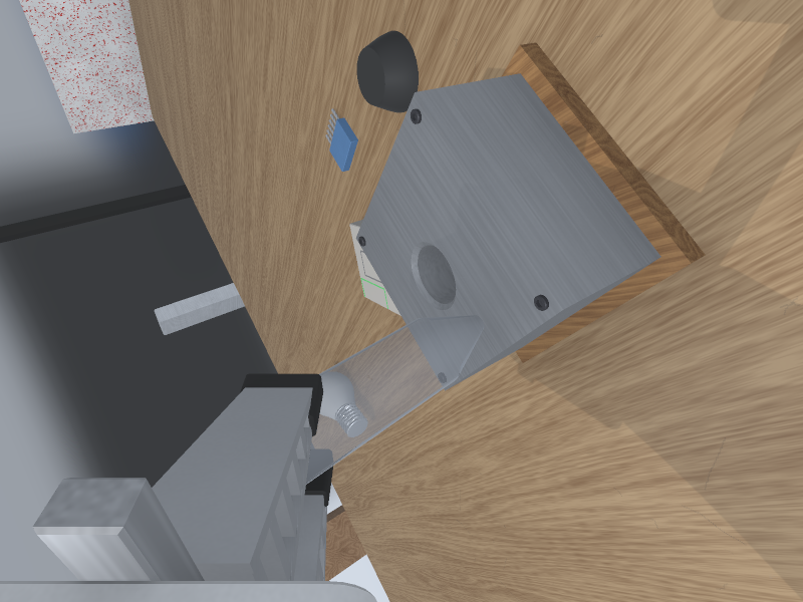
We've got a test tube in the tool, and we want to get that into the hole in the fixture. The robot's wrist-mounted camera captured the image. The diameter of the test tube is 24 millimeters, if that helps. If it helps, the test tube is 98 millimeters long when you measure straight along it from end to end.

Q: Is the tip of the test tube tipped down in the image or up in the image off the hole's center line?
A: Up

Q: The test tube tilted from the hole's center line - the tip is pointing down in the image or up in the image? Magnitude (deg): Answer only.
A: 4 deg up

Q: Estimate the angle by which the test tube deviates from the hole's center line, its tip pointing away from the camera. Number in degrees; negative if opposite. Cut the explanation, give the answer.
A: 4

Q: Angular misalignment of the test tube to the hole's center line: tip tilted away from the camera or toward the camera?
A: Away

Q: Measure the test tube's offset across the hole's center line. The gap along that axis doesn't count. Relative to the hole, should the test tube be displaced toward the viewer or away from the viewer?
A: Away from the viewer

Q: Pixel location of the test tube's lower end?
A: [477, 323]

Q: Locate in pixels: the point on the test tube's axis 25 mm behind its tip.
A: [426, 355]

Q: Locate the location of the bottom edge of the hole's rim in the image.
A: [445, 305]

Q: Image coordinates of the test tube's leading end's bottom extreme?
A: [481, 330]

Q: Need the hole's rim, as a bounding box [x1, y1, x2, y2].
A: [413, 246, 452, 305]

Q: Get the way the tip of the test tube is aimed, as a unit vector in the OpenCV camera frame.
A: [0.76, -0.40, 0.52]

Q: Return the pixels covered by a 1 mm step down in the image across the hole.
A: 2.4

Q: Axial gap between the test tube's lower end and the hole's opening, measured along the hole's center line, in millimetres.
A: 7.1 mm

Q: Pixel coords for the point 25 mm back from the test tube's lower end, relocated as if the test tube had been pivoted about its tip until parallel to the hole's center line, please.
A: [421, 350]

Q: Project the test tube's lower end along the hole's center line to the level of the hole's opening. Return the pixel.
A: [492, 315]
